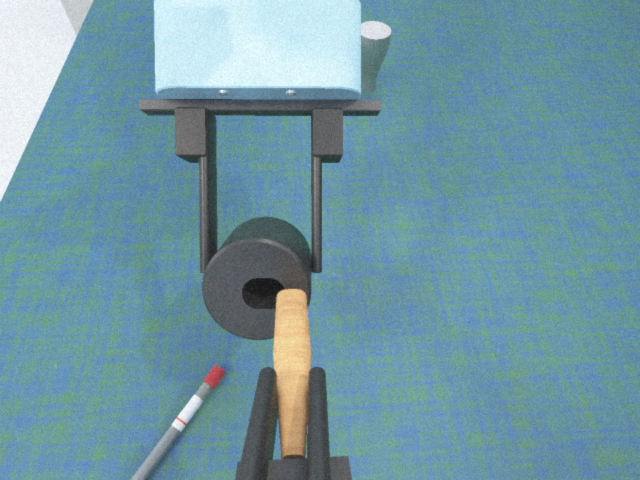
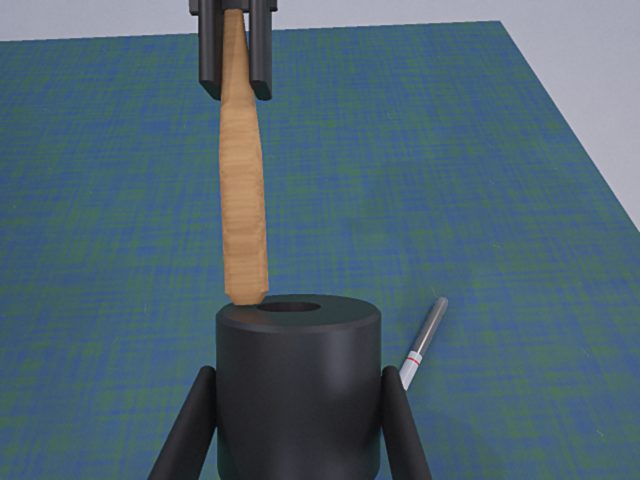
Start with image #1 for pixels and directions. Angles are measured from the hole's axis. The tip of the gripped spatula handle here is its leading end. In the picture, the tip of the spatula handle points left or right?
left
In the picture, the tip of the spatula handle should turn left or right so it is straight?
right
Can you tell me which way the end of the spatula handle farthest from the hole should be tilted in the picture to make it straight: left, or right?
Left
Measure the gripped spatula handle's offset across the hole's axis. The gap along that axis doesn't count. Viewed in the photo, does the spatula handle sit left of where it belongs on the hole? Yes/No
No
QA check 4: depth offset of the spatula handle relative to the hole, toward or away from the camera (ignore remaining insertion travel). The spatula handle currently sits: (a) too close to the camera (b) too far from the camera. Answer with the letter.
a
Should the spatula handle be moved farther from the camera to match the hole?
Yes
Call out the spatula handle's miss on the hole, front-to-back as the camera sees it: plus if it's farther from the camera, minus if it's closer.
-3.0 mm
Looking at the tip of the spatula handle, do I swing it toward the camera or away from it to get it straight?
Away
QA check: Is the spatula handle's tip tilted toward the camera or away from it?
The tip is tilted 4° toward the camera.
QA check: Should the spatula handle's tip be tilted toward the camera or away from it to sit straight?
The tip should be tilted 4° away from the camera.
